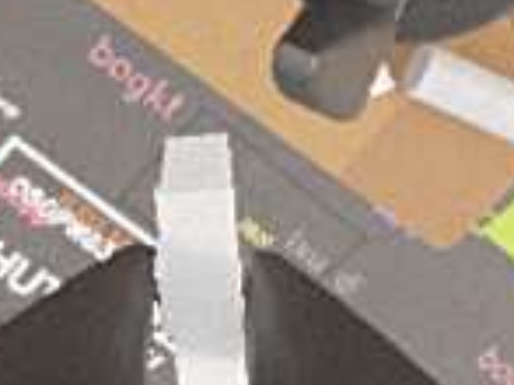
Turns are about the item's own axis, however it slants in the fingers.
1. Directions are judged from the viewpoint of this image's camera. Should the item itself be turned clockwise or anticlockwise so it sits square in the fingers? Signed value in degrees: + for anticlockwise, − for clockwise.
-9

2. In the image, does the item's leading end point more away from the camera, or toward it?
Away

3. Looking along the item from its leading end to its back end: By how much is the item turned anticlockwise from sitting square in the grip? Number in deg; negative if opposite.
-9

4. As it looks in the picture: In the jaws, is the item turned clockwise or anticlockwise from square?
Anticlockwise

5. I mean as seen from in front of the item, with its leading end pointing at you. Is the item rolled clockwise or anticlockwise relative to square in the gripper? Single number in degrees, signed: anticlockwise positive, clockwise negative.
-9
